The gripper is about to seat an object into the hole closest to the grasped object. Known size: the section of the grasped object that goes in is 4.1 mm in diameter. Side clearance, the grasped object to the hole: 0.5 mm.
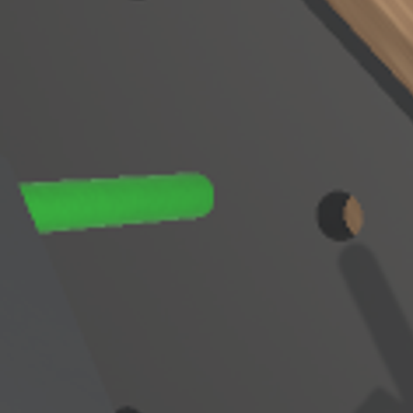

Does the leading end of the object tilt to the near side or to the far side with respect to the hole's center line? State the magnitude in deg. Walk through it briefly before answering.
Leading end at (195, 195)
20 mm back along its center line: (63, 205)
If it were straight, that would be at (68, 199)
The difference has a component of 5.3 px to the far side
At about 9.63 px/mm, that's 5.3 / 9.63 = 0.6 mm
Its rear end leans asin(0.6 / 20) = 2° that way, so its leading end points to the near side
Answer: 2 degrees to the near side

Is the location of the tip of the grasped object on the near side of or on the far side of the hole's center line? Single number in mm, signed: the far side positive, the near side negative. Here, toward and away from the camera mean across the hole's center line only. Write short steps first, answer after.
Leading end at (195, 195), hole at (339, 216)
Gap along the axis ≈ 22.9 mm
Pushed straight in, it lands at (313, 191)
Its miss has a component of 23.4 px to the far side
Scale that way ≈ 8.88 px/mm
Offset = 23.4 / 8.88 = 2.6 mm
Answer: 2.6
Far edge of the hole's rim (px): (316, 217)
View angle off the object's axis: 33 degrees
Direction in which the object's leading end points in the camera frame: [0.68, 0.06, 0.73]
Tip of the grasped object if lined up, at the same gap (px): (222, 223)
